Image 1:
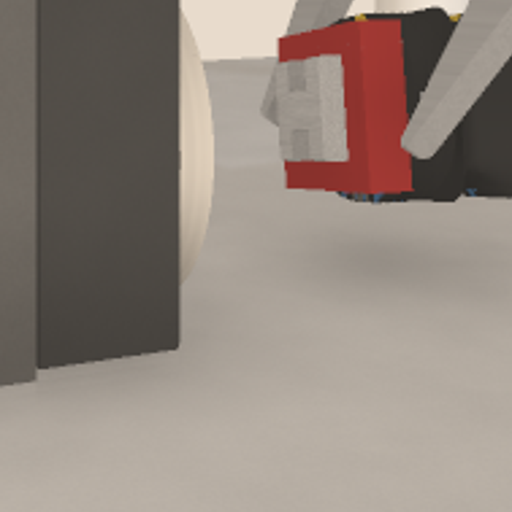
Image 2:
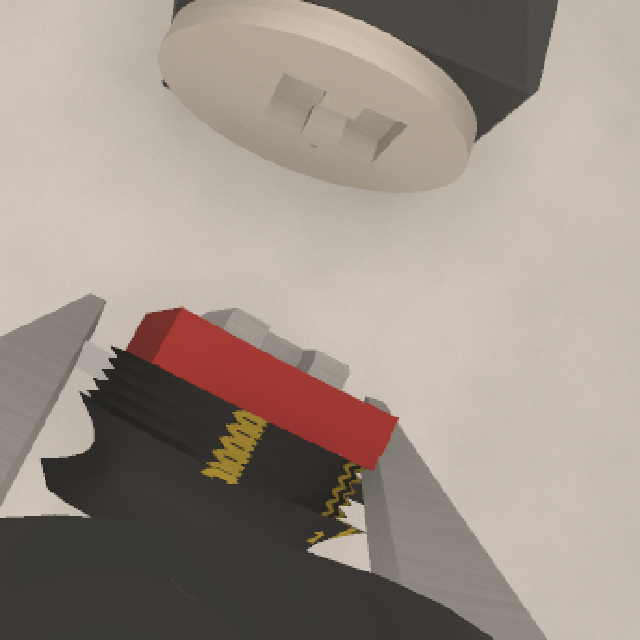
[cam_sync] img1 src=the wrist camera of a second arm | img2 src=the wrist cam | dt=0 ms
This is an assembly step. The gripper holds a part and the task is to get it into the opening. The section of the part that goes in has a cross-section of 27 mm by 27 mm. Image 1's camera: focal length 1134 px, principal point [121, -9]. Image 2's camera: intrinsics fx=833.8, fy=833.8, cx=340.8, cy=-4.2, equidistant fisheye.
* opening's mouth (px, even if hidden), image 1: [130, 117]
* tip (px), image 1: [298, 110]
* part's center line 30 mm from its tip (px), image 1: [398, 106]
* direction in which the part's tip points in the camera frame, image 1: [-0.95, 0.00, -0.30]
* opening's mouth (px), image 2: [330, 122]
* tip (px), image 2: [274, 338]
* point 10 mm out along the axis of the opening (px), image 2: [315, 160]
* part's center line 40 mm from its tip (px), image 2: [189, 504]
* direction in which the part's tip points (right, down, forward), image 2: [0.41, -0.75, 0.52]
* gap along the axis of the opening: 50.7 mm
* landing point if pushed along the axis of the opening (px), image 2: [349, 132]
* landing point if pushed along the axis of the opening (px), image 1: [122, 120]

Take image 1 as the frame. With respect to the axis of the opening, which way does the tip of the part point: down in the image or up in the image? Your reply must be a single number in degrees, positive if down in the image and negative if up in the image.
-1

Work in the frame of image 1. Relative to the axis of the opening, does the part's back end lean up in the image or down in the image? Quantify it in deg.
down, 1 deg

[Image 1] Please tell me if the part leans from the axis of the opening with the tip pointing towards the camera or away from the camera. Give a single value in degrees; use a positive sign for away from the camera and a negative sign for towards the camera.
6

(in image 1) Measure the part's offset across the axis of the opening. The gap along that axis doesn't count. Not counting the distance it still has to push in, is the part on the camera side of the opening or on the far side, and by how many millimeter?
On the far side, 5.4 mm.

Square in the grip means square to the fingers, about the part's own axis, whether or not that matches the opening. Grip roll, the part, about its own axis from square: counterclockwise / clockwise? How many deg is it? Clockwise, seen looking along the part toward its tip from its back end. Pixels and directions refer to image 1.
clockwise, 9 deg

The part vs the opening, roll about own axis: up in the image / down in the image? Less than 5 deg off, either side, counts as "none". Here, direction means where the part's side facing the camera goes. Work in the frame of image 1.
up

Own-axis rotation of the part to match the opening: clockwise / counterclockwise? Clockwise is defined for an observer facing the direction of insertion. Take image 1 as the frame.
counterclockwise

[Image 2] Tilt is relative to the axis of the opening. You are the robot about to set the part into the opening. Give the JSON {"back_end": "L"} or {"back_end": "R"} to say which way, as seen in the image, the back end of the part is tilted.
{"back_end": "L"}
